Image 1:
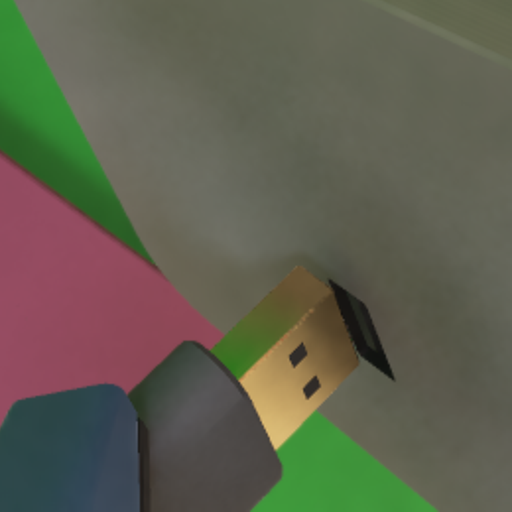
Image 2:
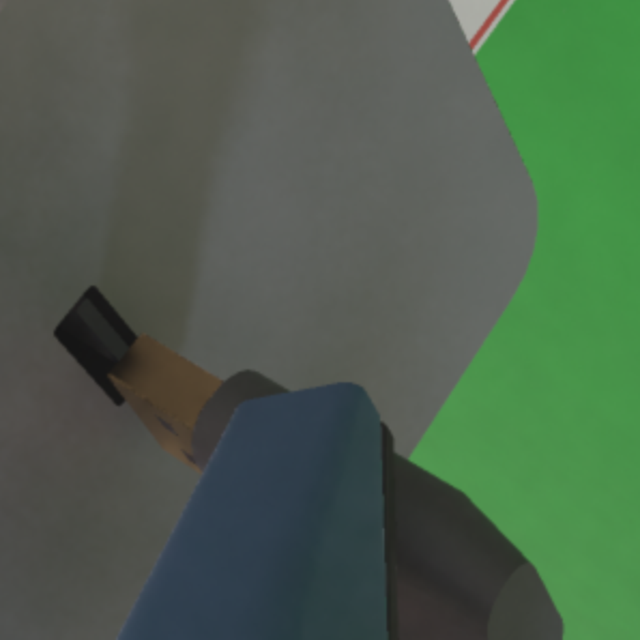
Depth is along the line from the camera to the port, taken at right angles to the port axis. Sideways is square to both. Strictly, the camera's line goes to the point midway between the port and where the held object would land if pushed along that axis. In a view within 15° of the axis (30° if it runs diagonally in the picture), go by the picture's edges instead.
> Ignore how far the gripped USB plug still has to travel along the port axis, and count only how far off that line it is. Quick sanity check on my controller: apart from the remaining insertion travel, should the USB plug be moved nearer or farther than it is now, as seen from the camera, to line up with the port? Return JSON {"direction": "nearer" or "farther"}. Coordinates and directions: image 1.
{"direction": "farther"}

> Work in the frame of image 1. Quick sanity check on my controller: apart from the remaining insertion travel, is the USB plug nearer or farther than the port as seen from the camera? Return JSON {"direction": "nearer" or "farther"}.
{"direction": "nearer"}

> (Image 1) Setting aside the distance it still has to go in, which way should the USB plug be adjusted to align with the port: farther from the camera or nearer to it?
Farther

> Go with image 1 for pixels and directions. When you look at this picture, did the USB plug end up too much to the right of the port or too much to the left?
left

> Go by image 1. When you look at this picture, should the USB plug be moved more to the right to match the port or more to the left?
right
